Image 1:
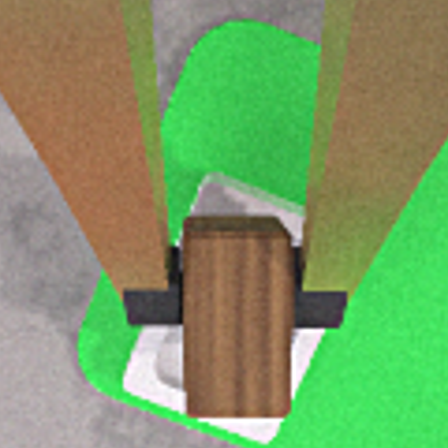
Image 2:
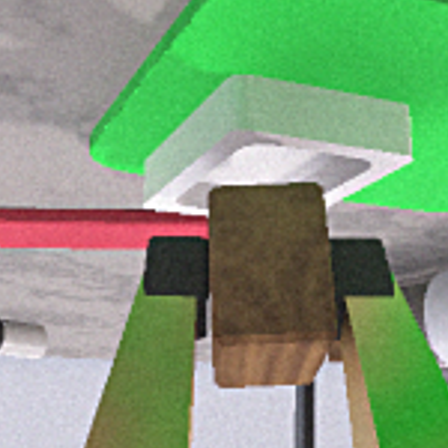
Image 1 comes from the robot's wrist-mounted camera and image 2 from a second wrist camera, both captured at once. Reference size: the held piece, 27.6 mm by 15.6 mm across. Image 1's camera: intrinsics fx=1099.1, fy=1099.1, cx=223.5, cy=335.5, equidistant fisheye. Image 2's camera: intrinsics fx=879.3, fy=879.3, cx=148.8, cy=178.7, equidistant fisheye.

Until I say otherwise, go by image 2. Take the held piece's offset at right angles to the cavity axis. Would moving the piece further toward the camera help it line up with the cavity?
No
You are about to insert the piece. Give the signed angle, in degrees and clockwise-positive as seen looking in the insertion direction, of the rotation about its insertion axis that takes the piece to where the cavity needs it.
+21.8°
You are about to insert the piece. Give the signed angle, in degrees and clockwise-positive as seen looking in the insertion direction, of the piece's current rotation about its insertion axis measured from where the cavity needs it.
-21.8°
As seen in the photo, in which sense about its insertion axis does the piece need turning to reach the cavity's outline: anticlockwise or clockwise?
clockwise
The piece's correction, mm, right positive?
1.1 mm
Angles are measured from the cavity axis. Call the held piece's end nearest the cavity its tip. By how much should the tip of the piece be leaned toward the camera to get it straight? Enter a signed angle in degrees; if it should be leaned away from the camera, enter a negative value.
7.3°
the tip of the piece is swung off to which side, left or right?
left
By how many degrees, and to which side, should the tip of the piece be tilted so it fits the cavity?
3.7° to the right
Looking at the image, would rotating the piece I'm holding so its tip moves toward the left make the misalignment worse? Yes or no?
Yes
